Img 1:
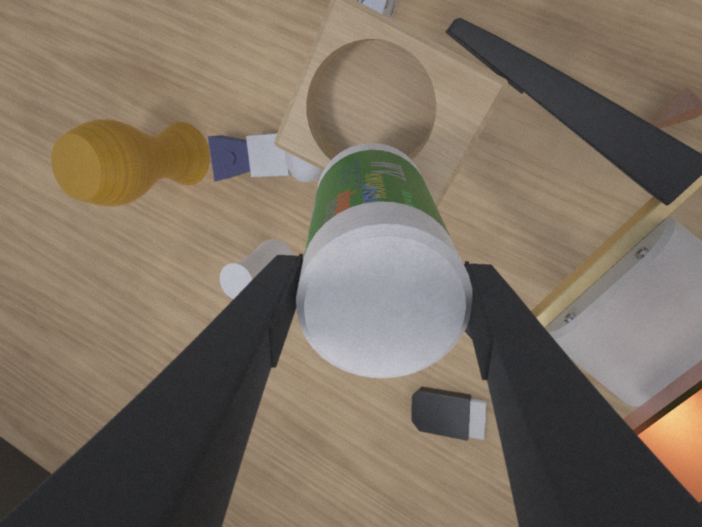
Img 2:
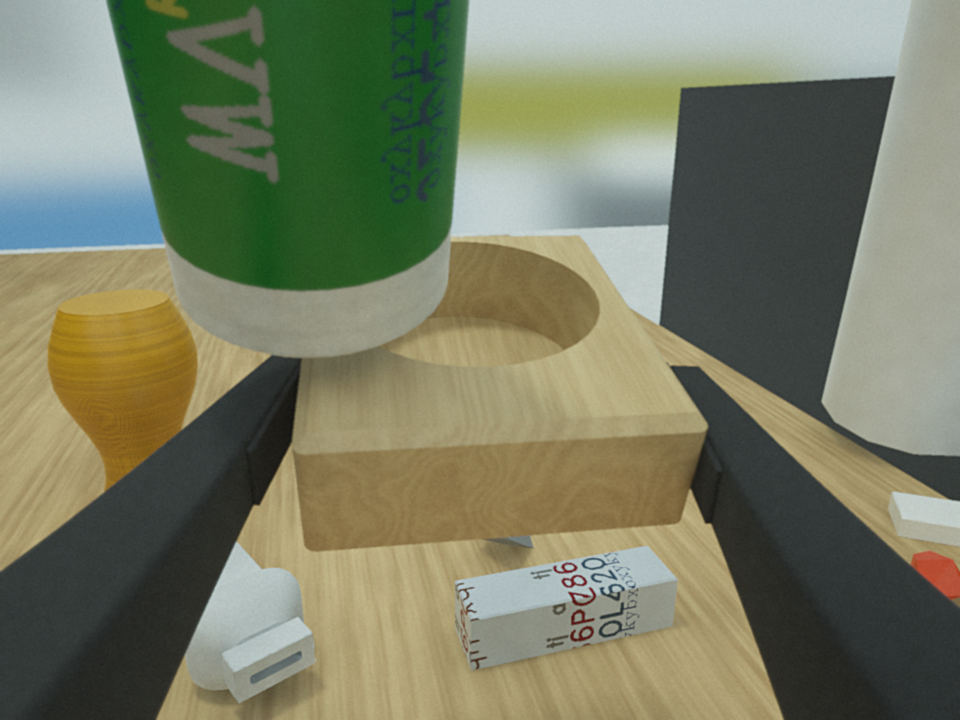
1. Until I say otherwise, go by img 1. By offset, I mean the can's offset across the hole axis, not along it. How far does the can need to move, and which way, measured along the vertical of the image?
30 mm toward the top
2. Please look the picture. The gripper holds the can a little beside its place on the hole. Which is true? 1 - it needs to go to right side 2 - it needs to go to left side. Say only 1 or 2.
2
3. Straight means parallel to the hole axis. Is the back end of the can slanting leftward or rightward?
It slants rightward.
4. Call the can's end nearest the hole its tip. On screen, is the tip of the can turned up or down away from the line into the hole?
up
